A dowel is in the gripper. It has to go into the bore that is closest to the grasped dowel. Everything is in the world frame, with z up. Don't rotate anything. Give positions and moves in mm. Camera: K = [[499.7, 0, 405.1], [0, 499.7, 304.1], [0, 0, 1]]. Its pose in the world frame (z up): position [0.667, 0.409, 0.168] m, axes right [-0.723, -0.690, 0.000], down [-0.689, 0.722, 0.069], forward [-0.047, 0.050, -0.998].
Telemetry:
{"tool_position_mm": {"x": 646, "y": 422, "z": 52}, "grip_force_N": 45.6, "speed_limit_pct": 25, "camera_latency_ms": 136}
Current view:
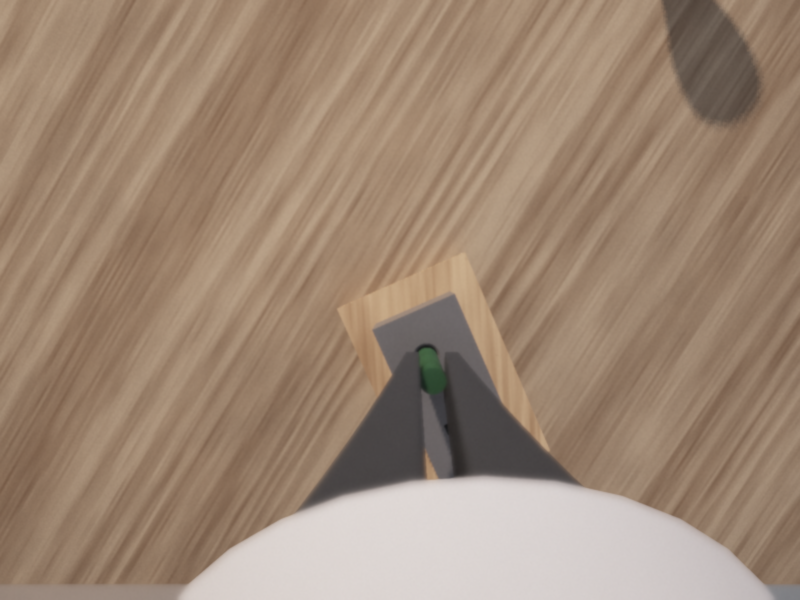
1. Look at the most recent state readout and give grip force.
45.6 N

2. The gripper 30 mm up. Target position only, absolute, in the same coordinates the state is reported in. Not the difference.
{"x": 646, "y": 422, "z": 82}

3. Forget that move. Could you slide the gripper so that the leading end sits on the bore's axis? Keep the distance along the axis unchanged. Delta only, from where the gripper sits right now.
{"x": 0, "y": 0, "z": 0}
